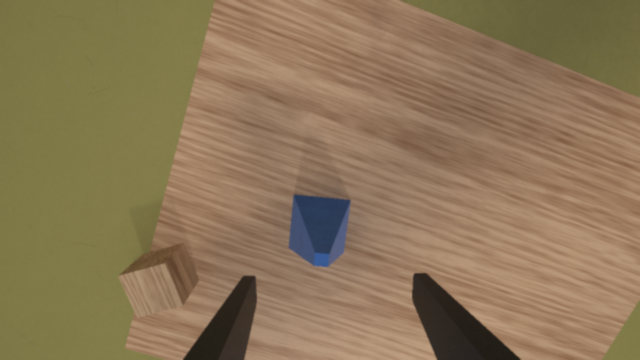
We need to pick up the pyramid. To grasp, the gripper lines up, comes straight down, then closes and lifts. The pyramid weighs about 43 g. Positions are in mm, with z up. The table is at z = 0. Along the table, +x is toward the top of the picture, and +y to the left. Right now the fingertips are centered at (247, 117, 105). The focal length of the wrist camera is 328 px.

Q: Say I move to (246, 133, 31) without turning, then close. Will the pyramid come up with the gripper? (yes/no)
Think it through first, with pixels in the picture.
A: Open fingertips: (250, 230) and (356, 228)
Their height above the table: 31 mm
Way in: clear.
The fingers overlap it by 29 mm from their tips.
Width at the pads: 25 mm
Once gripped, the pads press on it about 15° from head-on.
Weight: about 43 g
Center of mass: (319, 233), 7 mm horizontally from the middle of where it's gripped
The pads can hold that.
Answer: yes

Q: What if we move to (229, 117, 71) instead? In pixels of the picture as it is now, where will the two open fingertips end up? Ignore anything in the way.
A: (267, 283) and (392, 281)

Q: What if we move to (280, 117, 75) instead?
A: (263, 199) and (399, 198)
